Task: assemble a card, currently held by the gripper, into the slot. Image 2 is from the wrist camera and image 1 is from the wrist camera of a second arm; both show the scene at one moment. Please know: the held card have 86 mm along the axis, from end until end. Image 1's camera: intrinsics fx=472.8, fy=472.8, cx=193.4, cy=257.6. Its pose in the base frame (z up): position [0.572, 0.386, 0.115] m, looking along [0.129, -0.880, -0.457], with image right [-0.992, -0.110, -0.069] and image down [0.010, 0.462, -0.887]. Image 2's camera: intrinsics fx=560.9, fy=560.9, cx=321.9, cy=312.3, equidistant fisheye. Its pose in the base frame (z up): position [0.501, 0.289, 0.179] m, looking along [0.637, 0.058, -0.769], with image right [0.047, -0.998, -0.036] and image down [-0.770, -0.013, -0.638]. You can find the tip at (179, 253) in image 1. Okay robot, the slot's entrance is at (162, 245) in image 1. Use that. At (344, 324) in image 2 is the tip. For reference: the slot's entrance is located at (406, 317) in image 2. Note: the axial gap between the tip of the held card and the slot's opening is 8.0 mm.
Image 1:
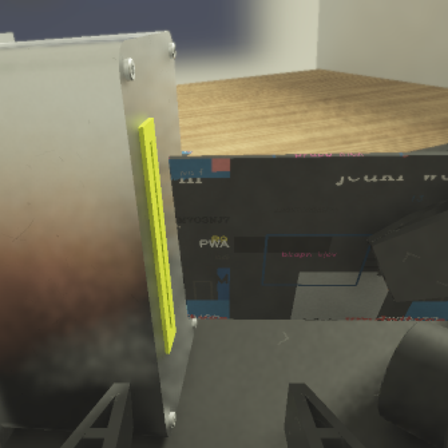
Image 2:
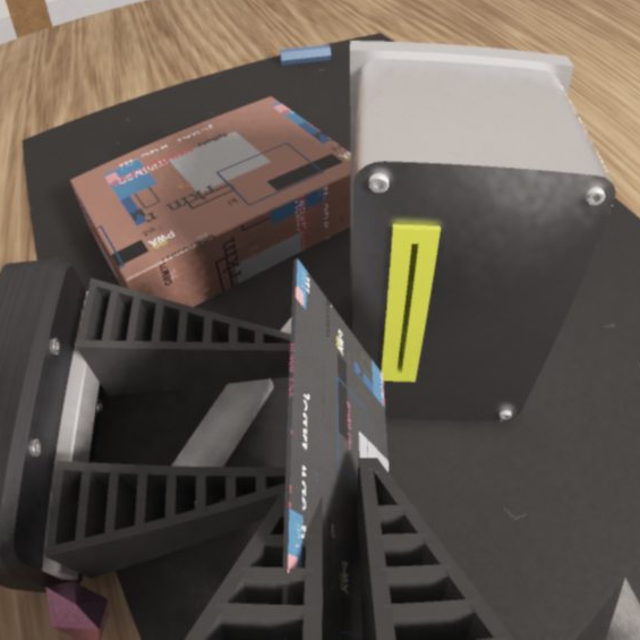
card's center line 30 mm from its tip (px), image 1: (314, 252)
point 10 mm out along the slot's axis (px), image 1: (199, 245)
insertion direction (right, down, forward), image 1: [-0.99, 0.00, 0.15]
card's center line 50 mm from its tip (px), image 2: (349, 516)
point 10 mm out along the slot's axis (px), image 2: (407, 347)
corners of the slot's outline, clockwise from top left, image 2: (411, 245), (418, 245), (402, 372), (396, 371)
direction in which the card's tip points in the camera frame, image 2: [0.00, -0.79, 0.61]
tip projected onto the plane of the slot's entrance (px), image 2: (345, 300)
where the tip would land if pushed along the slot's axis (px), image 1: (145, 253)

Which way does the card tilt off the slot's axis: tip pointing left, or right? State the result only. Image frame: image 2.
left

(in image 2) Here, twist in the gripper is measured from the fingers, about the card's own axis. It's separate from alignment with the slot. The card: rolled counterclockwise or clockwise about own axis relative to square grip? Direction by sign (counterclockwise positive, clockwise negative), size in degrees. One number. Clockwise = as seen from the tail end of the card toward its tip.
25

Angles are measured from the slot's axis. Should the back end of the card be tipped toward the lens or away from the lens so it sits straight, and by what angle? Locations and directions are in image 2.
Toward the lens, 2°

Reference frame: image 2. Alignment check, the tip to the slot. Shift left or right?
right

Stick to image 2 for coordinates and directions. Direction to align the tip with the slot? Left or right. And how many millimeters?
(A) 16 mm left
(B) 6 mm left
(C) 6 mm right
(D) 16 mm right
D

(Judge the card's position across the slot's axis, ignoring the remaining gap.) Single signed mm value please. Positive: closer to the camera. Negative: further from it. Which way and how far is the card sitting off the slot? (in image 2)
6

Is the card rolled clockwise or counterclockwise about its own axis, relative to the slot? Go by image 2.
counterclockwise

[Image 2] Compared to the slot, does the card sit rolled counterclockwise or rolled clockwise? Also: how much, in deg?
counterclockwise, 23°

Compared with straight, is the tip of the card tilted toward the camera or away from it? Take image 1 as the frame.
The tip is tilted 5° toward the camera.

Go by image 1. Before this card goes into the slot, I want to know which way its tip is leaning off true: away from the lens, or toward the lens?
Toward the lens
